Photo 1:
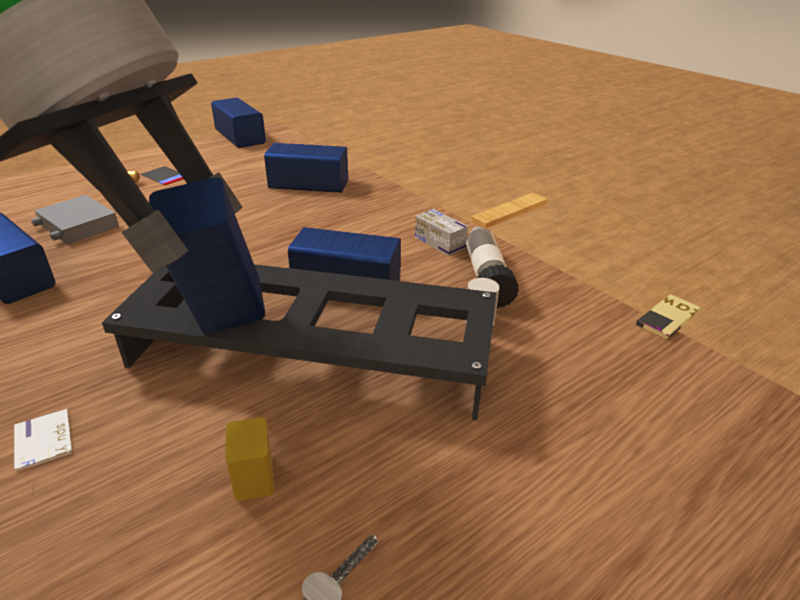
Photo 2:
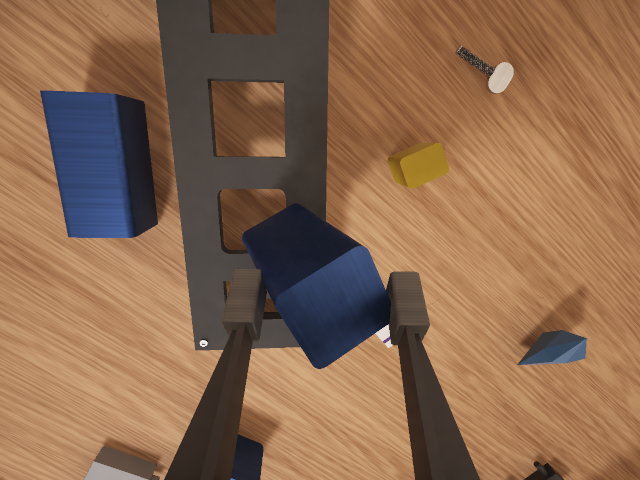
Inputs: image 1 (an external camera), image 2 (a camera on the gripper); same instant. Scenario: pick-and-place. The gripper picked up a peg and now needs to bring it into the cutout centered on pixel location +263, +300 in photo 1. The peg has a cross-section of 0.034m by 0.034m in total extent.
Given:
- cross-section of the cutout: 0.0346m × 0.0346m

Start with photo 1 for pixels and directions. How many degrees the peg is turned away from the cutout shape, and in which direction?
27° counterclockwise
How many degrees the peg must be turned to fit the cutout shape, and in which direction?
27° clockwise
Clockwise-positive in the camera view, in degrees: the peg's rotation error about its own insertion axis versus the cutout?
-27°
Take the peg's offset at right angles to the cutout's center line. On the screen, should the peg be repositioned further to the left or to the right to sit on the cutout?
It should be repositioned further to the right.
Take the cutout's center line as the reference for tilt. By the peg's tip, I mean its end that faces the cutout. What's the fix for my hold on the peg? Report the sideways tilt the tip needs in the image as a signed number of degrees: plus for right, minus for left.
-9°
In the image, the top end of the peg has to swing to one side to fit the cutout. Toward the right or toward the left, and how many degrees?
Toward the right, 9°
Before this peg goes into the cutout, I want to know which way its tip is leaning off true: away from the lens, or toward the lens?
Away from the lens
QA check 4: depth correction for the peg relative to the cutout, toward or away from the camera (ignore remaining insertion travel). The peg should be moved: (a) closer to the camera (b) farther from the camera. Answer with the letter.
b
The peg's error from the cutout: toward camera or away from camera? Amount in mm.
Toward camera, 9.9 mm.
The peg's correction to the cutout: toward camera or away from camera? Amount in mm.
Away from camera, 9.9 mm.
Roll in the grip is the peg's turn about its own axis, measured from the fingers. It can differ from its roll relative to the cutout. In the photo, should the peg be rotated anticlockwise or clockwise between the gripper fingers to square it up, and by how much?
It should be rotated 26° clockwise between the fingers.
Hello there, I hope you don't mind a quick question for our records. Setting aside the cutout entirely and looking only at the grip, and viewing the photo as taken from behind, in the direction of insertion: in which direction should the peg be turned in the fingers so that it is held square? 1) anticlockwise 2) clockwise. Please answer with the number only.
2
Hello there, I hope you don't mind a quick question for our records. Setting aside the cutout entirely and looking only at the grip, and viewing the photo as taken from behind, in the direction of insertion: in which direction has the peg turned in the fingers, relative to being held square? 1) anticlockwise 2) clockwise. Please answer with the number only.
1
